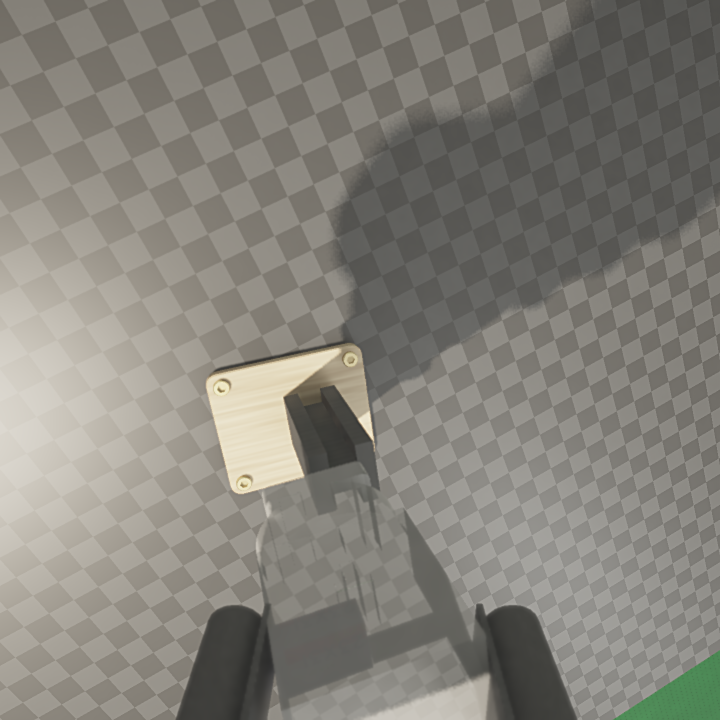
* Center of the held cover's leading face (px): (320, 516)
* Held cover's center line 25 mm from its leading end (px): (340, 569)
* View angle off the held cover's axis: 35°
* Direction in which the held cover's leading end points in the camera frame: [-0.27, -0.29, 0.92]
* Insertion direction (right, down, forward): [-0.27, -0.29, 0.92]
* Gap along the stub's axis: 12 mm
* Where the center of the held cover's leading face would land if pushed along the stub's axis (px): (313, 496)
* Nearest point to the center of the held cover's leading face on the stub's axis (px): (355, 497)
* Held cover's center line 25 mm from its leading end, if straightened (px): (340, 569)
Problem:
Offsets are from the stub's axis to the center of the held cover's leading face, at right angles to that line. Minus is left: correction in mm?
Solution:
12 mm
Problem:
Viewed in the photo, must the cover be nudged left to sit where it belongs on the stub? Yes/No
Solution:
No
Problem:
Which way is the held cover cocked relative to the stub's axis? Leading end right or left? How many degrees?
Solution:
0°
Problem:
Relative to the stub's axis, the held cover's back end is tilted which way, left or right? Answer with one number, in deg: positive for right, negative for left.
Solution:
0
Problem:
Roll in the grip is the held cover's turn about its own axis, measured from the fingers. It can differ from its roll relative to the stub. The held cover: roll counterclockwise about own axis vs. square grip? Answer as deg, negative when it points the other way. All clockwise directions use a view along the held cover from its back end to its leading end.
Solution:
+9
